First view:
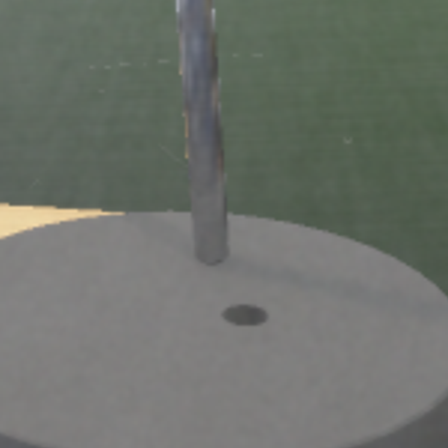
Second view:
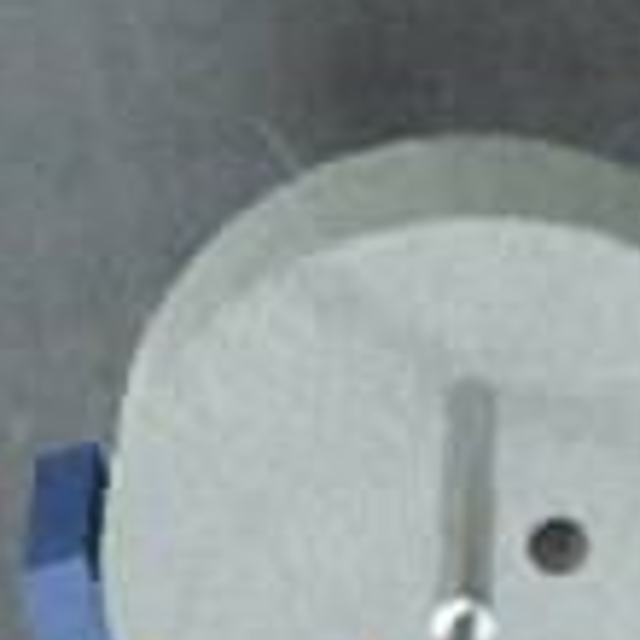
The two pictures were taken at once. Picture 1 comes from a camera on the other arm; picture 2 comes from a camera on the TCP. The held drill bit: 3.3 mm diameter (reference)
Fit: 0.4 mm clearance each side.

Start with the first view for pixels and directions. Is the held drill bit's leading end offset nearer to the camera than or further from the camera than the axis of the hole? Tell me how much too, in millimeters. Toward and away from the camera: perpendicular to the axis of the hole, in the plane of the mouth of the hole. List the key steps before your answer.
The first view: leading end at (212, 257), hole at (245, 315)
The second view: leading end at (471, 398), hole at (558, 546)
Let g be the gap along the axis, d the offset away from the first view's camera, and s the offset to the right in the first view
s ≈ -3.1 mm
In the first view it looks 5.2 mm out along the axis: 0.9 g + 0.43 d + 0.01 s = 5.2
In the second view it looks -10.1 mm out along the axis: 0.44 g - 0.9 d - 0.06 s = -10.1
Solving: g = 0.3 mm, d = 11.6 mm
Answer: further, 11.6 mm
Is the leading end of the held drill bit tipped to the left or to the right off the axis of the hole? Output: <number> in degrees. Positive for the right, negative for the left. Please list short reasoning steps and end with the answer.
Leading end at (212, 257)
20 mm back along its center line: (198, 58)
If it were straight, that would be at (216, 54)
The difference has a component of 17.3 px to the left
At about 11.04 px/mm, that's 17.3 / 11.04 = 1.6 mm
Its back end leans asin(1.6 / 20) = 5° that way, so its leading end points to the right
Answer: 5
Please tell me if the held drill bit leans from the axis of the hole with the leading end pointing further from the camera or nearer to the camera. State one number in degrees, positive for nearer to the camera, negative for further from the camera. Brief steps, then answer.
If it were straight, the held drill bit would be seen about 67° from end-on
It's seen about 63° from end-on
Its back end leans 67 - 63 = 4° nearer to the camera, so its leading end points further from the camera
Answer: -4
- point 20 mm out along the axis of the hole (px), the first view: (251, 96)
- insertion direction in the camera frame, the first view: [0.00, 0.96, 0.26]
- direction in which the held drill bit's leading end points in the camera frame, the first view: [0.08, 0.94, 0.32]
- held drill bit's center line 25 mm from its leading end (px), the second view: (464, 605)
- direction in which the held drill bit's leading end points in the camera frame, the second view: [0.06, -0.45, 0.89]
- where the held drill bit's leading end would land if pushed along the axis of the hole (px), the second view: (471, 396)
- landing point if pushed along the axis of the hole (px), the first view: (212, 260)
